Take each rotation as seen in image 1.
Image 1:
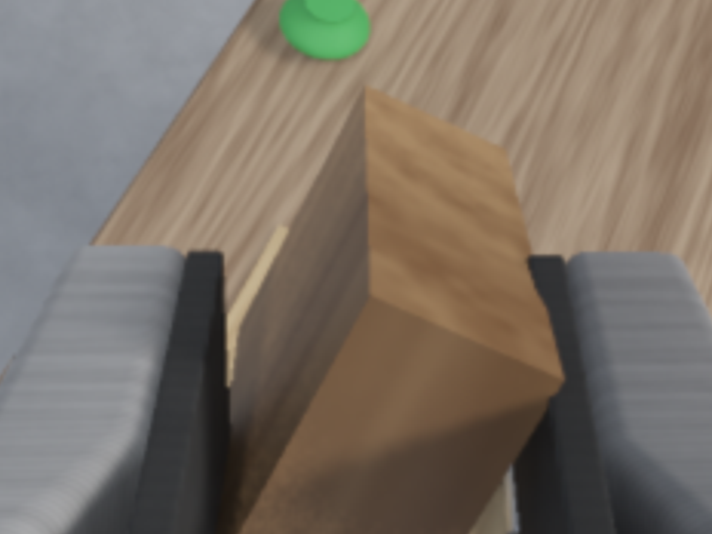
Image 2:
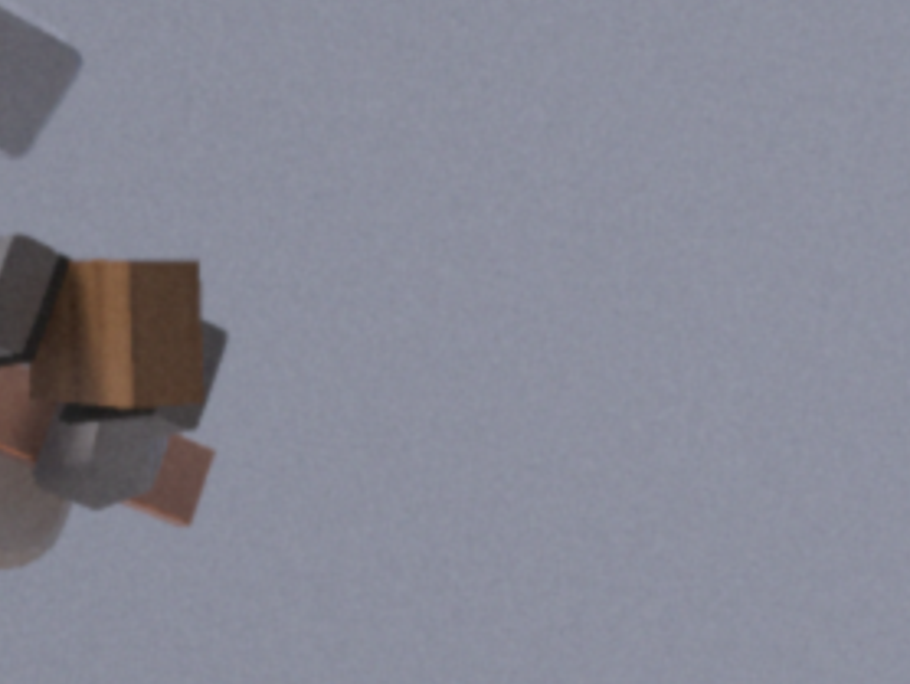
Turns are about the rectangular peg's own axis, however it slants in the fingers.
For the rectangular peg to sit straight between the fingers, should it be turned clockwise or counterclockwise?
Counterclockwise
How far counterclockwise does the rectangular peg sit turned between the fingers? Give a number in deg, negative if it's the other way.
-26
